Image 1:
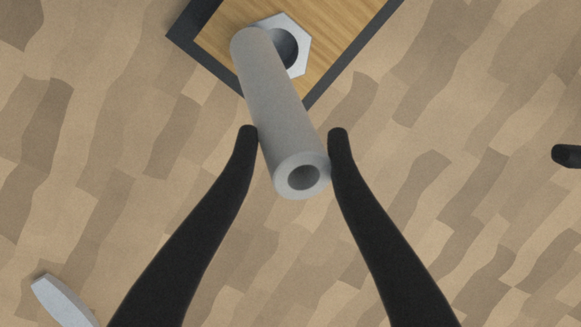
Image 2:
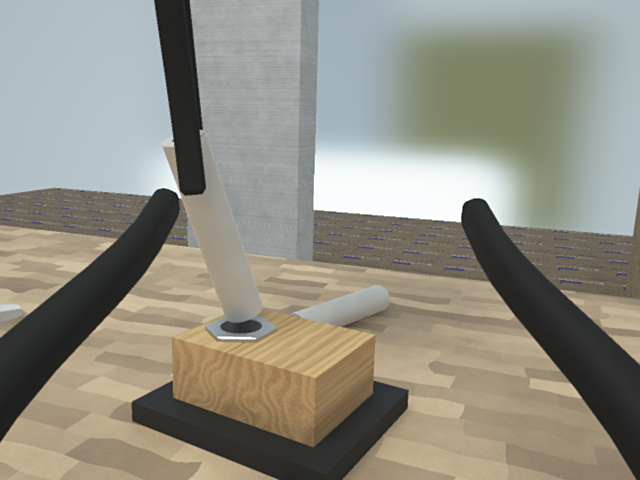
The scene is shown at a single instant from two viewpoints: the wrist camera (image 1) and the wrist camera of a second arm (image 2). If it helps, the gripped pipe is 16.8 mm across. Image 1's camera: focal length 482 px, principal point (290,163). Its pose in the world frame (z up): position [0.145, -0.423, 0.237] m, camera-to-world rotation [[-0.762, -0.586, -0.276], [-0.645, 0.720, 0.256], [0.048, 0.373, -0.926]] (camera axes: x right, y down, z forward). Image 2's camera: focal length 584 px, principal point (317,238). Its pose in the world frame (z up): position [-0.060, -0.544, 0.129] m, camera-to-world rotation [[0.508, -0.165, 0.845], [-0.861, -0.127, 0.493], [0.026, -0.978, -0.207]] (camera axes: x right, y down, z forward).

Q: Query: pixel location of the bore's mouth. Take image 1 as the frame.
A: (276,50)

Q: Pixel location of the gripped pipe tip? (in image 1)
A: (251,47)

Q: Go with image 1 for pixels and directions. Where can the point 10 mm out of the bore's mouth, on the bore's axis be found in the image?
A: (277,54)

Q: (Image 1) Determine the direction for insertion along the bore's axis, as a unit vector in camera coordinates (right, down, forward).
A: [-0.05, -0.37, 0.93]

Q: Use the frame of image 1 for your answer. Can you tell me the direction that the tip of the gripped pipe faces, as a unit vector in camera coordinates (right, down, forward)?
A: [-0.24, -0.62, 0.75]

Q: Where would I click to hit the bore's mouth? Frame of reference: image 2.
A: (241,326)

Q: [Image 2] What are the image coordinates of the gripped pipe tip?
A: (244,310)

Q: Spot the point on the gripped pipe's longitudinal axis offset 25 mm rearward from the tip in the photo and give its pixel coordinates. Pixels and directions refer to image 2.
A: (226,261)

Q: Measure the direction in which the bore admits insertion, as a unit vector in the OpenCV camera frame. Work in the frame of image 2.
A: [-0.03, 0.98, 0.21]

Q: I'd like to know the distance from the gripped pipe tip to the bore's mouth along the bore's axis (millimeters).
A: 3.1

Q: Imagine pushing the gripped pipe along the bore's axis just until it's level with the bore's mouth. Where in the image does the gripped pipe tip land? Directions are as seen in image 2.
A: (244,317)

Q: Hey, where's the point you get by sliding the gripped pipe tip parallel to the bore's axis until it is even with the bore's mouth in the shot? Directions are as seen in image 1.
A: (251,46)

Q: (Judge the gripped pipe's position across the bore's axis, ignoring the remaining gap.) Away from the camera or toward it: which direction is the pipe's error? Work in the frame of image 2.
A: Away from the camera.

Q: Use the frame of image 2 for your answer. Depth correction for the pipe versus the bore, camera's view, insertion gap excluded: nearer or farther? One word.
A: nearer

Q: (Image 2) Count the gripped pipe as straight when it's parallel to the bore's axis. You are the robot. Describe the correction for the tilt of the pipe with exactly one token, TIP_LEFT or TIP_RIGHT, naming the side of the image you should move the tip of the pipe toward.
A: TIP_LEFT

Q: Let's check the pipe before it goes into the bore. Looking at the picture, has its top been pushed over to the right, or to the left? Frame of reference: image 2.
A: Left

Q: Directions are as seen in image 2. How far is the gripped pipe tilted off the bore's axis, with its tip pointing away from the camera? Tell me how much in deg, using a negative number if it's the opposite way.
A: 12

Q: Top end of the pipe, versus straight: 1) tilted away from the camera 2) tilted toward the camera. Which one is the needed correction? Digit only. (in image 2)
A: 1
